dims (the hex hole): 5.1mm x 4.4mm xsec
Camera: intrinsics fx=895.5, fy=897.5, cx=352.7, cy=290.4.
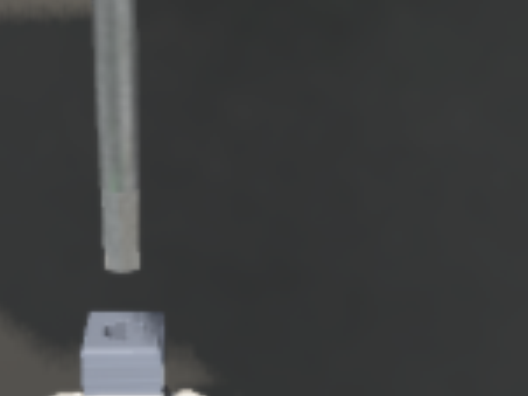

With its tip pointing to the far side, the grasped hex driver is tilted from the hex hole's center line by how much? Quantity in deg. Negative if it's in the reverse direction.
0
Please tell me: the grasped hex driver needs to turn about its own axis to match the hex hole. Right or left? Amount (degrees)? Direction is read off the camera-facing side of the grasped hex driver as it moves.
Unclear from this view: somewhere between 22° left and 20° right. A closer look or another angle would help.
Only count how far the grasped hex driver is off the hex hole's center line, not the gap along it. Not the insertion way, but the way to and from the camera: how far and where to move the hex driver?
2.2 mm closer to the camera
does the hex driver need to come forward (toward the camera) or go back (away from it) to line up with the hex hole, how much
forward, 2.2 mm
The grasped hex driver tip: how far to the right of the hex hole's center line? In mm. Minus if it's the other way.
0.1
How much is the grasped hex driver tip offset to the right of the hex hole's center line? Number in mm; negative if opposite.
0.1
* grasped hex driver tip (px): (122, 266)
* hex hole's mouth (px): (124, 329)
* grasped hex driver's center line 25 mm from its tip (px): (115, 49)
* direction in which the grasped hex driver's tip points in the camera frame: [-0.08, 0.89, 0.44]
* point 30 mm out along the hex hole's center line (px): (115, 75)
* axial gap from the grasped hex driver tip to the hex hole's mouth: 7.2 mm
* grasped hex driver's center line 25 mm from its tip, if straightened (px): (115, 49)
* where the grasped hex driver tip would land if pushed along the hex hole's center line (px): (124, 320)
